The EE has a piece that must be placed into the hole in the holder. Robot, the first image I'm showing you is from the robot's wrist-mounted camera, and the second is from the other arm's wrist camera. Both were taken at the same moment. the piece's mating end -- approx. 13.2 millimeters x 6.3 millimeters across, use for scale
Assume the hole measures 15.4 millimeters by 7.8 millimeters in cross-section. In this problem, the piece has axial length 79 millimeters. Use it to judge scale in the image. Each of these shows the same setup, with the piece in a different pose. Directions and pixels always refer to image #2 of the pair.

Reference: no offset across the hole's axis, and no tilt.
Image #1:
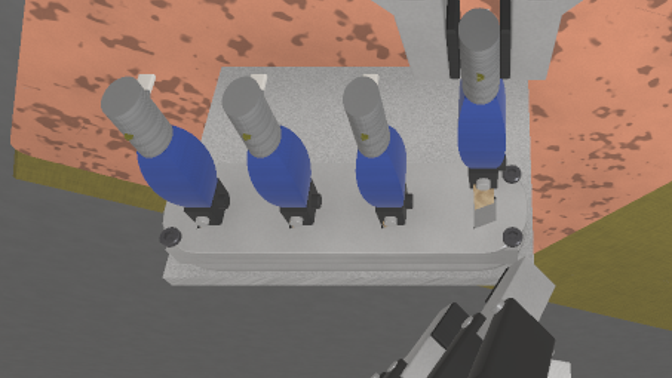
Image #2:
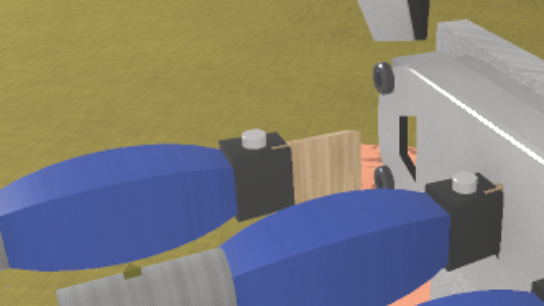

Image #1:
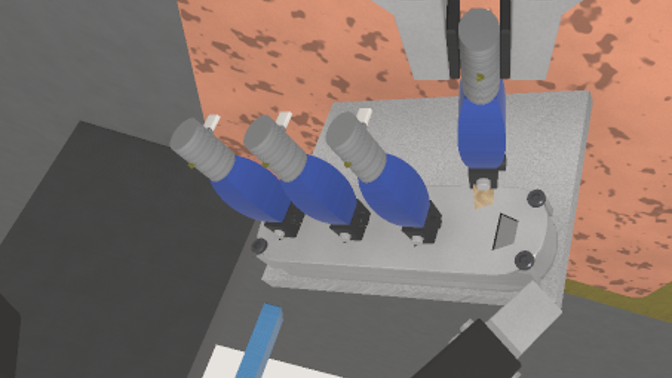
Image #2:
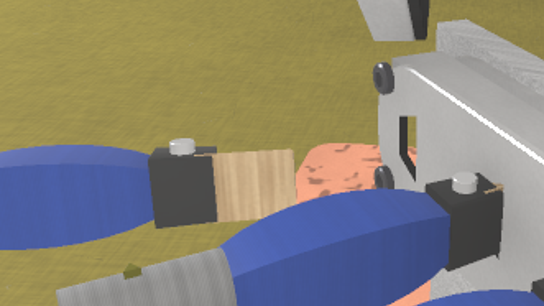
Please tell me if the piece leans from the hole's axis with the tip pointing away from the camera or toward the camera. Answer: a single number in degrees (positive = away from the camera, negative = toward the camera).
-17
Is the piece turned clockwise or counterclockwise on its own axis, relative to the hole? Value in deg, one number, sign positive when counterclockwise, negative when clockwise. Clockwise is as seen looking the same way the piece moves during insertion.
11
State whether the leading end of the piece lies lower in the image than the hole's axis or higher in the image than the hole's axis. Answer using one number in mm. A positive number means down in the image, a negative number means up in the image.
2
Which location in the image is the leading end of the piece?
(295, 177)

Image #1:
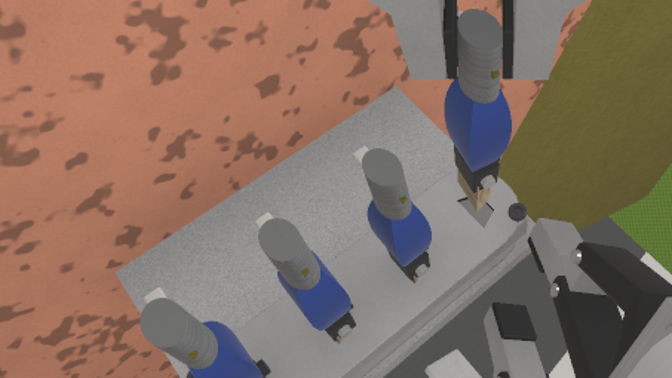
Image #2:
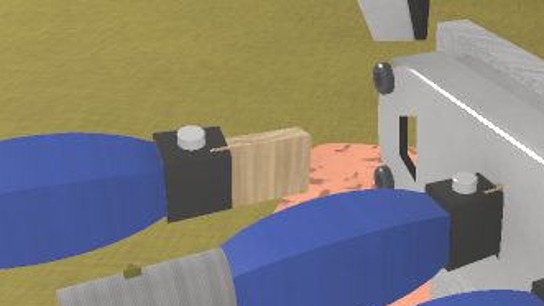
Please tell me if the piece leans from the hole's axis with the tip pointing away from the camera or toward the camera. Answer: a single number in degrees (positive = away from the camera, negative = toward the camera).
-1
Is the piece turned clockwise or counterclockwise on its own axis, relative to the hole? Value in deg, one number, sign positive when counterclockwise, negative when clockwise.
-12
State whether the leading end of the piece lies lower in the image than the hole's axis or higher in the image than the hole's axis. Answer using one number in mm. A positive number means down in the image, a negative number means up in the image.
-2
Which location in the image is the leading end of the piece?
(304, 154)

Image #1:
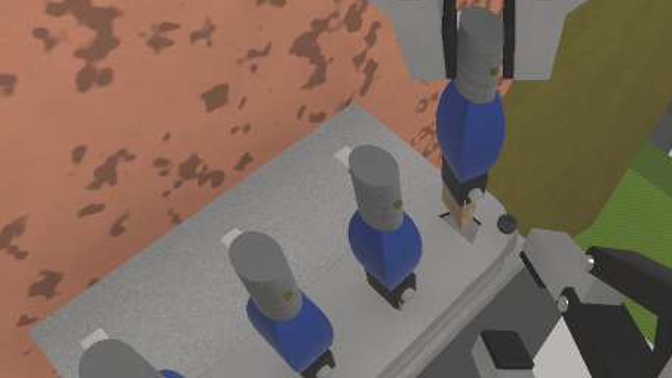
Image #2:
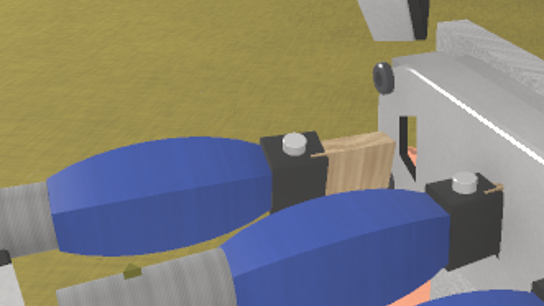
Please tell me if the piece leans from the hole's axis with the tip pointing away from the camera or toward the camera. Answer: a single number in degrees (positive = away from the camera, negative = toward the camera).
-3
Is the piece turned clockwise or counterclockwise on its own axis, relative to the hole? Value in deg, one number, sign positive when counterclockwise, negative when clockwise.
-18
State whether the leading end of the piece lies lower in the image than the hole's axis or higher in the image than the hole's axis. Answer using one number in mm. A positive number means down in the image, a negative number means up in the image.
2
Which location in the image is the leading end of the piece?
(386, 155)
